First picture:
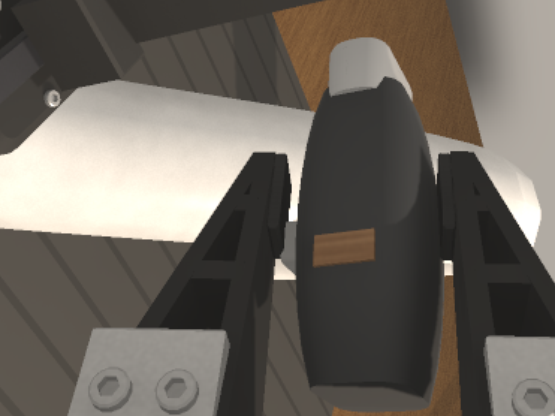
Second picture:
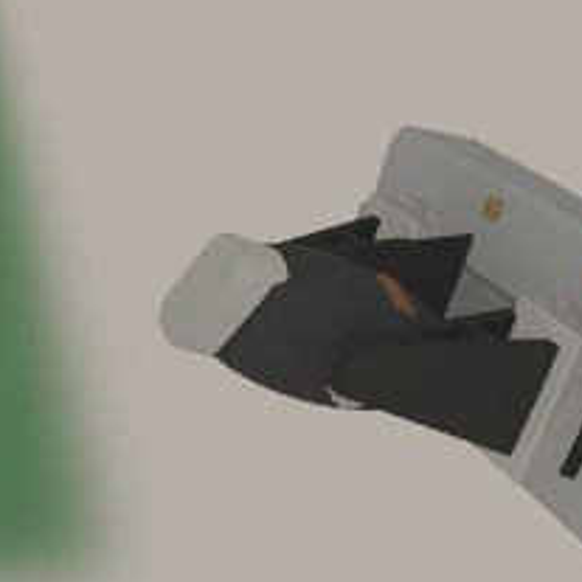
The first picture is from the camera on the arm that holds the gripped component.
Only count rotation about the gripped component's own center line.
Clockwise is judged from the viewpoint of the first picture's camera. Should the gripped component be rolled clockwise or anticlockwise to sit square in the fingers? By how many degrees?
17° clockwise
